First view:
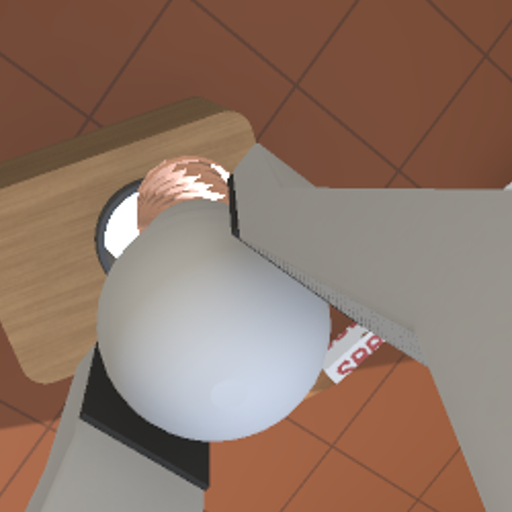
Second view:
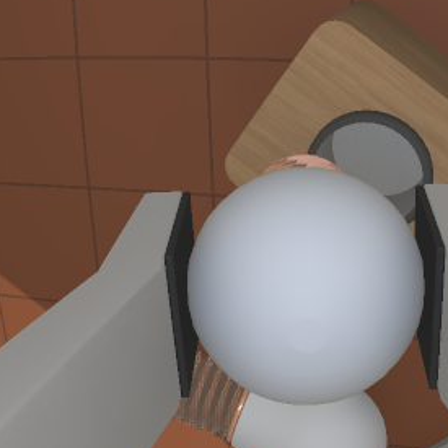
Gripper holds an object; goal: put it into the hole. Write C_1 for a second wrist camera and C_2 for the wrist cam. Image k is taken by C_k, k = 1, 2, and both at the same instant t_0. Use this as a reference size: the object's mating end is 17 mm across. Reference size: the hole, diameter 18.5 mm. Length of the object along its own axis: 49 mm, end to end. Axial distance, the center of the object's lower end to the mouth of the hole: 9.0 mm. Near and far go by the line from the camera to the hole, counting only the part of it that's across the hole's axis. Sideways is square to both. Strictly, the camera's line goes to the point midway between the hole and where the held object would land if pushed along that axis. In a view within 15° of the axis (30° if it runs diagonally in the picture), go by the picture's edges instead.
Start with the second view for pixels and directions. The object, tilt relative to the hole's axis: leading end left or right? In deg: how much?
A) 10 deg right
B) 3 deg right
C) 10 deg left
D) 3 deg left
C

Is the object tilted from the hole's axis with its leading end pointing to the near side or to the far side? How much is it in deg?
10 deg to the far side

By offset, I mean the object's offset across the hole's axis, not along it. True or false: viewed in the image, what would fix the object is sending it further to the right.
True

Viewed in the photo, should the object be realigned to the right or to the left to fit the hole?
Right

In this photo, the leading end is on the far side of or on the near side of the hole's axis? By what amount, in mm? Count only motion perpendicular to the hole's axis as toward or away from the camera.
6 mm to the far side

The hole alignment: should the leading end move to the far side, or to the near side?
Near side
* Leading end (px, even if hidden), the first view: (189, 203)
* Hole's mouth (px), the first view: (159, 241)
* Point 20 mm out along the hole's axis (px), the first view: (179, 274)
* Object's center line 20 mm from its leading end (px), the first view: (201, 264)
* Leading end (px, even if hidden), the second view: (303, 203)
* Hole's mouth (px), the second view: (367, 176)
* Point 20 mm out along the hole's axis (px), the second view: (345, 219)
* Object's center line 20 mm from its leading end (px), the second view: (304, 244)
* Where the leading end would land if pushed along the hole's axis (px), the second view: (315, 185)
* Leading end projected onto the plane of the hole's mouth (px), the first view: (179, 192)
